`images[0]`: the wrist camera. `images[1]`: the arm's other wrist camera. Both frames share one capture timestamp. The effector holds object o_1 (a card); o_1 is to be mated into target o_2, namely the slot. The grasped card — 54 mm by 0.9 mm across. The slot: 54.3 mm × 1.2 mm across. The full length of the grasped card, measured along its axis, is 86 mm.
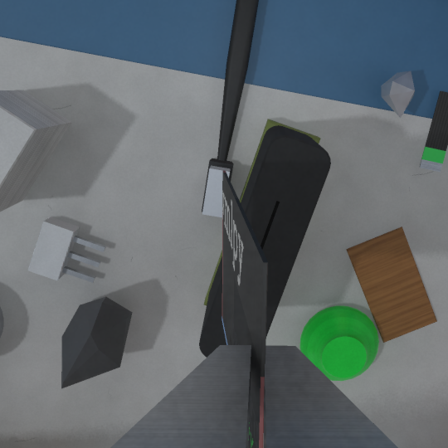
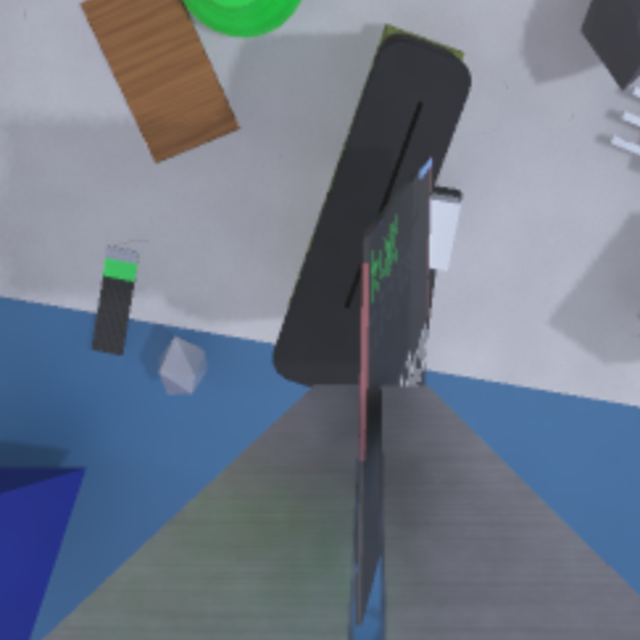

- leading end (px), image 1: [223, 248]
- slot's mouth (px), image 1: [253, 269]
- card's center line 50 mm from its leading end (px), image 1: [240, 311]
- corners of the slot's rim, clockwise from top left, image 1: [275, 203], [278, 204], [232, 331], [229, 330]
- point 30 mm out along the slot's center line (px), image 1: [254, 299]
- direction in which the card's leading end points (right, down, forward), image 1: [-0.18, -0.26, 0.95]
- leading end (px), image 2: [426, 272]
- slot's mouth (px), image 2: [382, 207]
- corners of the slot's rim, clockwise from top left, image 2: [417, 105], [421, 107], [350, 304], [345, 303]
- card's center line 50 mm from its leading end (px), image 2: [398, 345]
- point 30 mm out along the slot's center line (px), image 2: [380, 240]
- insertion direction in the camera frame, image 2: [0.00, -0.20, 0.98]
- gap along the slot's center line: 13 mm
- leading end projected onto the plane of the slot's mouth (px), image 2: [424, 255]
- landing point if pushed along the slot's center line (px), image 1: [225, 237]
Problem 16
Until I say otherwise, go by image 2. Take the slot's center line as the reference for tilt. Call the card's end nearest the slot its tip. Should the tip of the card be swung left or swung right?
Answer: It should be swung left.
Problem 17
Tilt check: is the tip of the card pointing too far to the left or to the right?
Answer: right
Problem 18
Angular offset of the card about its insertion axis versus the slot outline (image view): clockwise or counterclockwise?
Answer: counterclockwise
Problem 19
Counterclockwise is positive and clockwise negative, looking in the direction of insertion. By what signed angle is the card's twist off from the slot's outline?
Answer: +18°
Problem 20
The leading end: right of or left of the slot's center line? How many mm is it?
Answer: right, 10 mm
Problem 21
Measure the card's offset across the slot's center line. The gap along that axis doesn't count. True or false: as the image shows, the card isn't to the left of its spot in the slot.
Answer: True
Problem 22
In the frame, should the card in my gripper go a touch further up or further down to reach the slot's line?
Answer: up
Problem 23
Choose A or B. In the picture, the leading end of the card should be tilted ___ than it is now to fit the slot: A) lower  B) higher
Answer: B
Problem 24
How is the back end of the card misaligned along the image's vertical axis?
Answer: Tilted up
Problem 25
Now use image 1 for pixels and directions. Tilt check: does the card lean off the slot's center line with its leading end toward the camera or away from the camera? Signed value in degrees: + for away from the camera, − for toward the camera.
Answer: -3
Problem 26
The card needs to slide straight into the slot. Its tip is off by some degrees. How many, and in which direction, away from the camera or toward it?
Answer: 3 degrees, toward the camera.
